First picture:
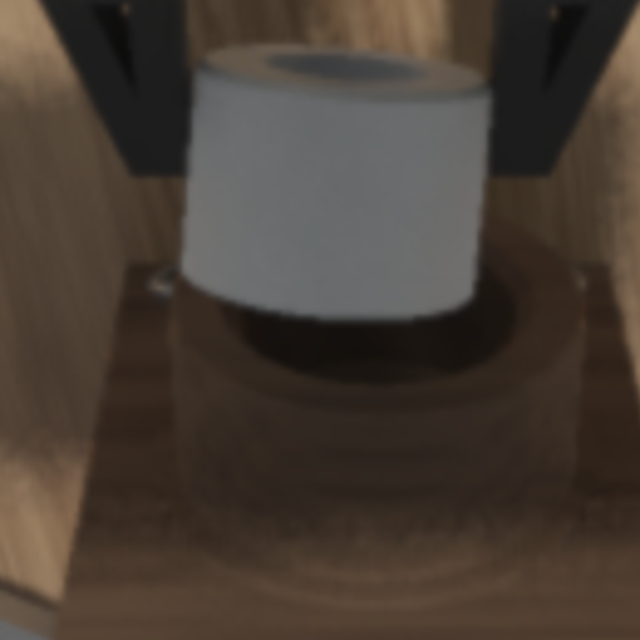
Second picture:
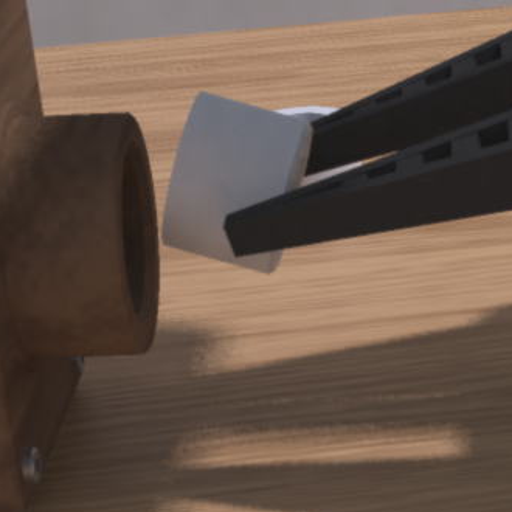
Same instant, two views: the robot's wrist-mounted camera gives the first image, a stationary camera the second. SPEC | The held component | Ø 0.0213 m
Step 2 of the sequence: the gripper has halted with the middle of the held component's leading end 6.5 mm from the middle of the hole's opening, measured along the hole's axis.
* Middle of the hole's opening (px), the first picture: (376, 293)
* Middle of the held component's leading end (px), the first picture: (327, 276)
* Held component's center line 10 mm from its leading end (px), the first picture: (338, 142)
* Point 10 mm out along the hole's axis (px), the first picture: (378, 182)
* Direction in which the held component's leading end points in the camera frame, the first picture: [-0.08, 0.98, 0.19]
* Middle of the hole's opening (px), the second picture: (139, 234)
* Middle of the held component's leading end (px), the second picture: (183, 168)
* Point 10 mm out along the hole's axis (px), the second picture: (211, 231)
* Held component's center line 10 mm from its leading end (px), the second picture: (254, 188)
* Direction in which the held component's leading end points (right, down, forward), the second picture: [-0.96, -0.26, -0.04]
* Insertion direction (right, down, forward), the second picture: [-1.00, 0.03, 0.05]
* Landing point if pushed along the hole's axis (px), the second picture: (136, 170)
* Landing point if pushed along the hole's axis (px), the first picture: (328, 349)

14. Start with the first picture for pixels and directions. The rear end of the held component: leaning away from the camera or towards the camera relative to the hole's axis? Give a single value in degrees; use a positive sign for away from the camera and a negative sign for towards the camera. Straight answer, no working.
17.2

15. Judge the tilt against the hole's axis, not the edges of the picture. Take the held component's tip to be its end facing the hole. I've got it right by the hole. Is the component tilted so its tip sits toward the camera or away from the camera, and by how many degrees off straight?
Tip toward the camera, 17.2°

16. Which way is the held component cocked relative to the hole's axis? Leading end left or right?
Left

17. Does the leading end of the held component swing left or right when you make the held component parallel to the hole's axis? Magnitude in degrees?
4.5° right

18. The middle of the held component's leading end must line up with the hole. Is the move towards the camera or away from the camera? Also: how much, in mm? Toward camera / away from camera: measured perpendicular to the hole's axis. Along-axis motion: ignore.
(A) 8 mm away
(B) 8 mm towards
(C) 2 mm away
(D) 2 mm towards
A

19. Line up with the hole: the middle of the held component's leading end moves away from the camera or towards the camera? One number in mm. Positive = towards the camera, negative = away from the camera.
-8

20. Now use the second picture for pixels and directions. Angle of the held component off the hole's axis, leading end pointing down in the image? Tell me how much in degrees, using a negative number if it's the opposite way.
-17.7
